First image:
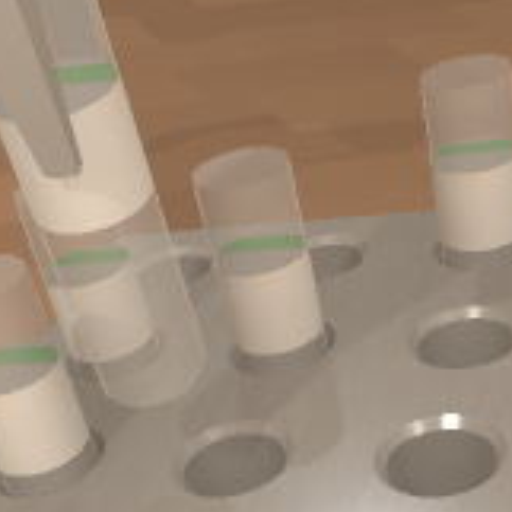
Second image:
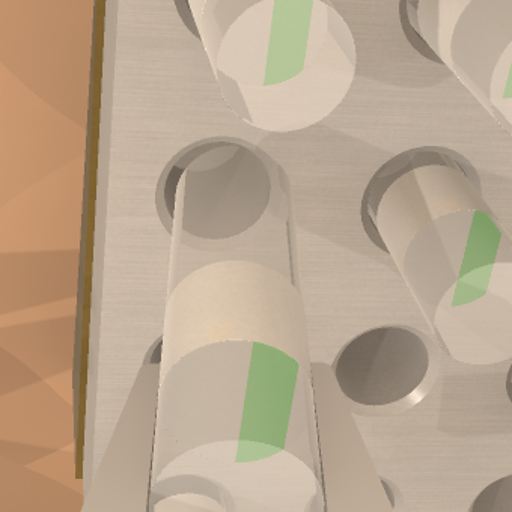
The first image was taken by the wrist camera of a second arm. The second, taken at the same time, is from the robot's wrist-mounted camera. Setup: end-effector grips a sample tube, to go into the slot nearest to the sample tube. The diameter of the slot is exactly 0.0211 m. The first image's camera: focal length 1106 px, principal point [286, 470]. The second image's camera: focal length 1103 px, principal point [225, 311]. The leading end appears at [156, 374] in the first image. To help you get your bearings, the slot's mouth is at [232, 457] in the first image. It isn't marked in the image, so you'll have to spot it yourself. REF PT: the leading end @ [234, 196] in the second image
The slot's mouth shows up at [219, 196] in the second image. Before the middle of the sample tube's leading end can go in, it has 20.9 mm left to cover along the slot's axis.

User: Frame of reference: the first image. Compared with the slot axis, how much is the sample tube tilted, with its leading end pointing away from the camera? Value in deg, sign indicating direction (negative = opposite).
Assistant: +8
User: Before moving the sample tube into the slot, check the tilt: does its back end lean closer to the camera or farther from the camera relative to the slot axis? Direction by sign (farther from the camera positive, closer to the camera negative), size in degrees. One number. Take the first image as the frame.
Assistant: -8
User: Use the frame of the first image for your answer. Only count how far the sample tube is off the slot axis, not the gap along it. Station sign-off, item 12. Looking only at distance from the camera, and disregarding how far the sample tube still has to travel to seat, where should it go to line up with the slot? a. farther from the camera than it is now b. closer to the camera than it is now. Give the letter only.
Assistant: b
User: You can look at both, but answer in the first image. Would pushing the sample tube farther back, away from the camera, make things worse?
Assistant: Yes
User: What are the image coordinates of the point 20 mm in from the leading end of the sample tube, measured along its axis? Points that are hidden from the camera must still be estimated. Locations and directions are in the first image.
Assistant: [125, 288]
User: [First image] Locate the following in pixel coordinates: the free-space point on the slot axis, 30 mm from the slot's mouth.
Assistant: [195, 327]
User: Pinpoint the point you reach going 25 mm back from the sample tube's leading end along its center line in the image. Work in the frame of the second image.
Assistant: [234, 271]
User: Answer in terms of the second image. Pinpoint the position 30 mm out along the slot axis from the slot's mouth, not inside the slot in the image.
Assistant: [241, 272]
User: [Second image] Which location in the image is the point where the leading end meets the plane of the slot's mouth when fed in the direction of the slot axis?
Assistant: [218, 148]
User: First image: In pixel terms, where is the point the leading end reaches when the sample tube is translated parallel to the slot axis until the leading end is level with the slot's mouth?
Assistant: [184, 461]
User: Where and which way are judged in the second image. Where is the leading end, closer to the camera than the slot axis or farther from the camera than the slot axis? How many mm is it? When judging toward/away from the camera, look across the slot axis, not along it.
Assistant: 9.7 mm closer
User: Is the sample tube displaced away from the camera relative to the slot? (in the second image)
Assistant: No
